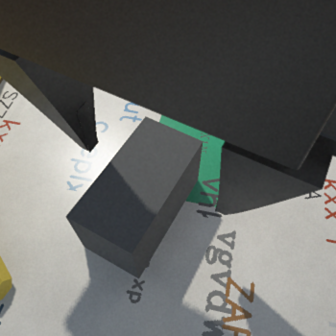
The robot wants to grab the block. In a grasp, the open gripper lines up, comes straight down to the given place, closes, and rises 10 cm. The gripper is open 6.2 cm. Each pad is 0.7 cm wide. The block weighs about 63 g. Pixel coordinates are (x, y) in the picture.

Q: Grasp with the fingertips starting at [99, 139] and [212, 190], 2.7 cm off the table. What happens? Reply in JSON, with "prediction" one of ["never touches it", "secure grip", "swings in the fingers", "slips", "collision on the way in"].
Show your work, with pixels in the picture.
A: Way in: clear.
The fingers overlap it by 0.9 cm from their tips.
Width at the pads: 3.1 cm
Once gripped, the pads press on it head-on.
Weight: about 63 g
Center of mass: [142, 195], 1.3 cm horizontally from the middle of where it's gripped
The pads can hold that.
Answer: {"prediction": "secure grip"}
